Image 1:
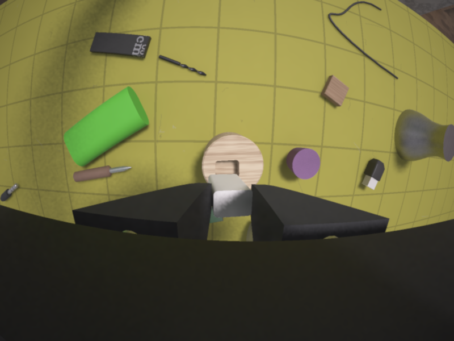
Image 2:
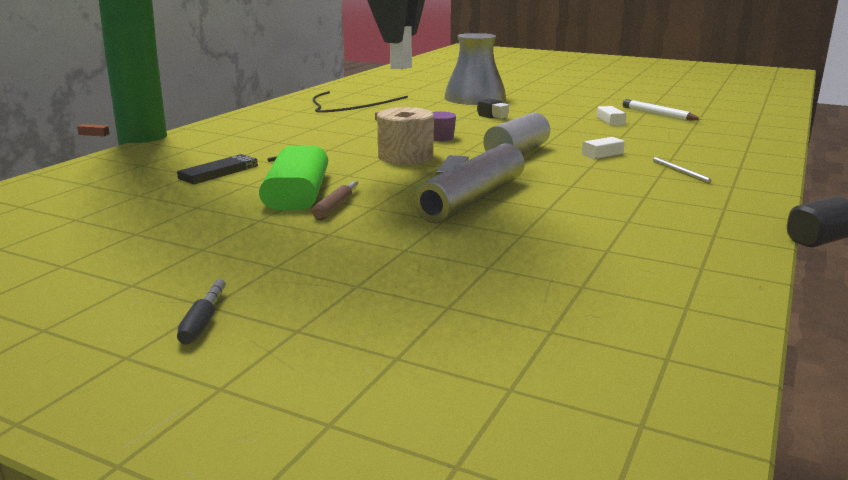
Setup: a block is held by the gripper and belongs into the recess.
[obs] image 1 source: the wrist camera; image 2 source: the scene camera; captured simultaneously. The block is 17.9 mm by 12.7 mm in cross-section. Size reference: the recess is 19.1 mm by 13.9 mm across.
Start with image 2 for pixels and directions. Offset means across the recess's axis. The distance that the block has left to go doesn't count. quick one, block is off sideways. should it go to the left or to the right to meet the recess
to the right
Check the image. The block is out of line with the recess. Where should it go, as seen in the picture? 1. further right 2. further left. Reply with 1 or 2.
1
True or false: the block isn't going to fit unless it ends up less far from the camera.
False
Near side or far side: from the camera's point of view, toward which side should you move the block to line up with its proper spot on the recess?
Far side
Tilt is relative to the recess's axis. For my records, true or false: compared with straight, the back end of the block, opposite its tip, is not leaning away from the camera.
False
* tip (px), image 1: (223, 184)
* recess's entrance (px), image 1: (227, 169)
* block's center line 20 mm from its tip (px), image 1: (228, 194)
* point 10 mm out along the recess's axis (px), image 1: (228, 172)
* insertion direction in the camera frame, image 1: [-0.08, -0.24, 0.97]
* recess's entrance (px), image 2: (405, 114)
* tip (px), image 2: (401, 68)
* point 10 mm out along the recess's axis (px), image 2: (404, 103)
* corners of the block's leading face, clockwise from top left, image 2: (389, 68), (399, 67), (412, 67), (403, 69)
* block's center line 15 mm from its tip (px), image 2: (400, 49)
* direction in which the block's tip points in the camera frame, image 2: [0.00, 0.95, 0.30]
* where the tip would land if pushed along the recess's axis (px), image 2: (401, 115)
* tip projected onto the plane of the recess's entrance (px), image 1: (219, 168)
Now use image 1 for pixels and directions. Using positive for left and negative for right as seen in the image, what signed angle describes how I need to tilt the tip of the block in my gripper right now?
-4°
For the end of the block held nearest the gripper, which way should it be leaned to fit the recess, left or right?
left
